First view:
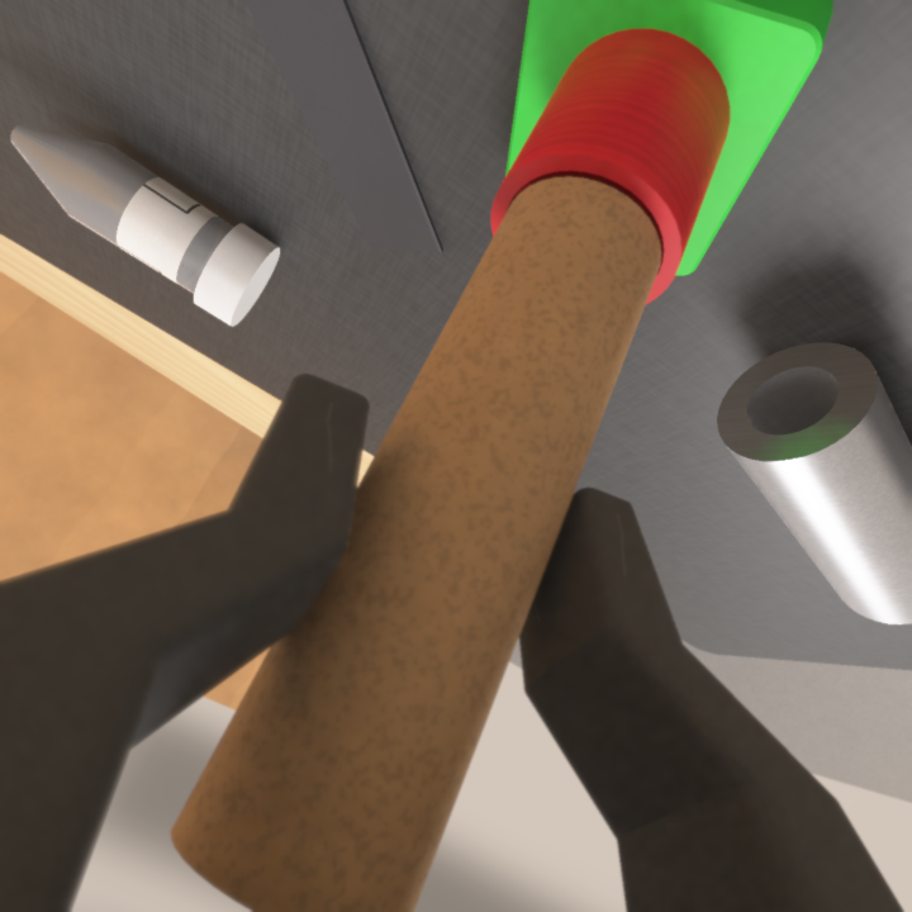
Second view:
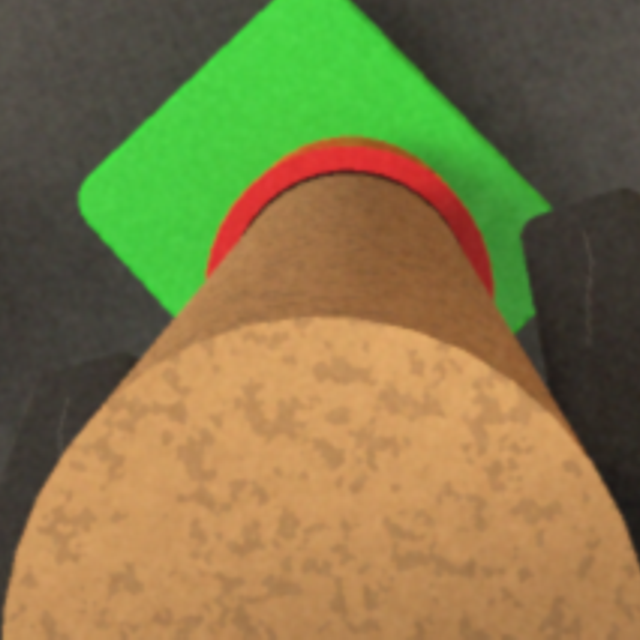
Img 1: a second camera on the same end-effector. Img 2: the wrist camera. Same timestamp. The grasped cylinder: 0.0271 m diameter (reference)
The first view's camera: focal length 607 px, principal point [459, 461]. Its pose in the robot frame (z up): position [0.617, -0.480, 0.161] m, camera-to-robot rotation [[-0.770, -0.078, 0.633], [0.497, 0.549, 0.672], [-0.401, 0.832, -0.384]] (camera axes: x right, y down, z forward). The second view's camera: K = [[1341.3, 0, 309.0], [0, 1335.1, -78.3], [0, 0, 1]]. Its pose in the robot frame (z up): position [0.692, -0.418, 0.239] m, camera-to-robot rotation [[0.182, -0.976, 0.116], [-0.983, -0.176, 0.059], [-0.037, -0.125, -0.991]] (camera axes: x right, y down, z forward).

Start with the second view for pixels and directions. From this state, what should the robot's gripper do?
It's lined up and straight, so slide it straight in.
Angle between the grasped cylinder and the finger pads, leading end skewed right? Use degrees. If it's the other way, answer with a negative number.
-11.4
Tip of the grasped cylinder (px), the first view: [579, 248]
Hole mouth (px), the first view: [580, 244]
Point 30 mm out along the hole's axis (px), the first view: [516, 382]
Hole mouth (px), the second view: [348, 291]
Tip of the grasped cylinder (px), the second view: [349, 295]
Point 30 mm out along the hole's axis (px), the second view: [346, 340]
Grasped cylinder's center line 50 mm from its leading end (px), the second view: [342, 396]
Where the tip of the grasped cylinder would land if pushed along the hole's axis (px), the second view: [349, 293]
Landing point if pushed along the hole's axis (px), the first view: [581, 243]
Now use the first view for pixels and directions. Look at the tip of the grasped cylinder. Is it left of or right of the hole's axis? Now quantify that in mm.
Right, 0.1 mm
